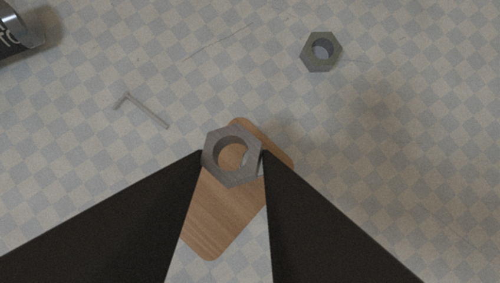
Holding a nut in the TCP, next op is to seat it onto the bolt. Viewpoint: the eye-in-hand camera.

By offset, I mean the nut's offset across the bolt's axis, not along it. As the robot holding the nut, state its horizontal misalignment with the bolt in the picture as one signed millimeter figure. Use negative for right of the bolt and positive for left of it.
+11.1 mm

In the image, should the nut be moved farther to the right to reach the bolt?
Yes

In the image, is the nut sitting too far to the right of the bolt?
No

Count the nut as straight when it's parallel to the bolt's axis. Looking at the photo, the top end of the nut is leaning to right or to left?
left

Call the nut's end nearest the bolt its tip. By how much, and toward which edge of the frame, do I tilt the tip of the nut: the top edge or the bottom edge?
8° toward the top edge

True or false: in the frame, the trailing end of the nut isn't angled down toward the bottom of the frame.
True
